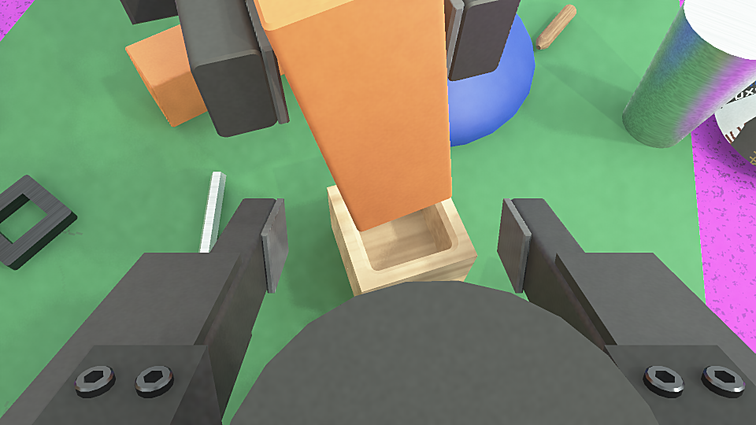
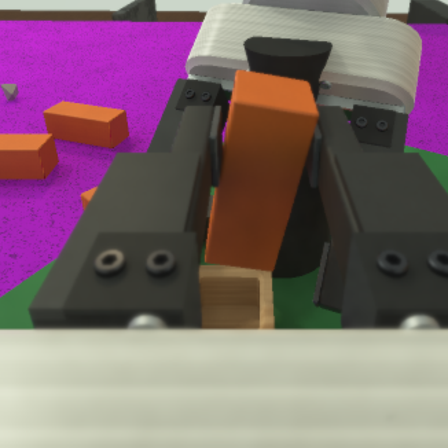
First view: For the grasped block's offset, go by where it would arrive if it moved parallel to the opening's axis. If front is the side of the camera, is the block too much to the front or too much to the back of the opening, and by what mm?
Too much to the front, 2.4 mm.
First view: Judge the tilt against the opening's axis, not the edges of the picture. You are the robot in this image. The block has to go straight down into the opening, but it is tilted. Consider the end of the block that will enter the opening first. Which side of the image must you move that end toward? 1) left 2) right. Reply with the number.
1
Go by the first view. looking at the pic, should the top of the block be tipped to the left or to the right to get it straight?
right
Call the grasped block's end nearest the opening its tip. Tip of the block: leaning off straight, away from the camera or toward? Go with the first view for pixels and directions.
Away
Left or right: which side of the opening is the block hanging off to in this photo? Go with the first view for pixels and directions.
left
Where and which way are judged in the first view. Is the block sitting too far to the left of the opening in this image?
Yes
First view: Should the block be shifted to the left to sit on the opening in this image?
No
